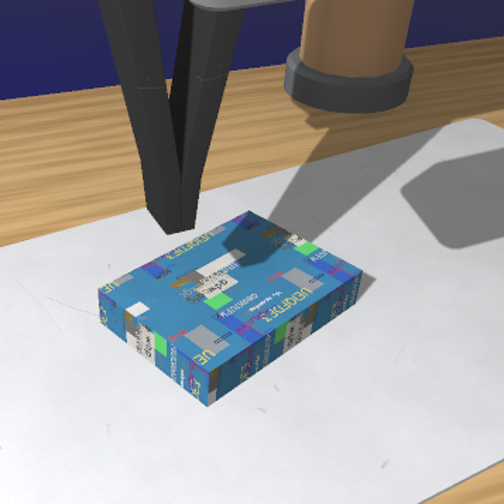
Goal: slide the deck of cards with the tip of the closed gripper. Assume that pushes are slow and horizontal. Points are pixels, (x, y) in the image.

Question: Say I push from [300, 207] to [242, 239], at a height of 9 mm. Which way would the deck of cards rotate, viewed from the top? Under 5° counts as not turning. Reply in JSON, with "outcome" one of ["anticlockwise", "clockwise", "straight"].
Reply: {"outcome": "anticlockwise"}

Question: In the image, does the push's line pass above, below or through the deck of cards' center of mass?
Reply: Above it

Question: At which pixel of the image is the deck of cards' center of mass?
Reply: [230, 296]
